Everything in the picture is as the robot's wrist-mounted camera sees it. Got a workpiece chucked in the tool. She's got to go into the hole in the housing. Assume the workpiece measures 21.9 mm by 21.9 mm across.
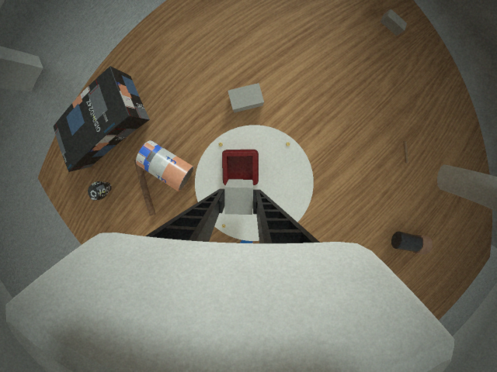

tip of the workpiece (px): (240, 191)
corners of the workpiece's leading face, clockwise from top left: (228, 179), (252, 179), (251, 202), (228, 201)
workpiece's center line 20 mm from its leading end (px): (239, 196)
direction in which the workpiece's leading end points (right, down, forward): [0.00, -0.22, 0.98]
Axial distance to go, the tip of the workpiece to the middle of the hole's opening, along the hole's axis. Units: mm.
Hard to tell when looking along the axis: probably 3 to 23 mm. A look from the side would settle it.
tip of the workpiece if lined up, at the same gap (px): (239, 170)
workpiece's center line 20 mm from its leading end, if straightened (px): (239, 196)
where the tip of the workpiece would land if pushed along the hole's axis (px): (240, 188)
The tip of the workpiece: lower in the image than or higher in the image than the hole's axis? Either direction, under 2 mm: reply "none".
lower
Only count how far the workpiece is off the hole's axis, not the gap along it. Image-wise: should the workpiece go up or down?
Up
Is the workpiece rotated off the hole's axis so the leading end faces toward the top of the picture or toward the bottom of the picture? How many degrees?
0°
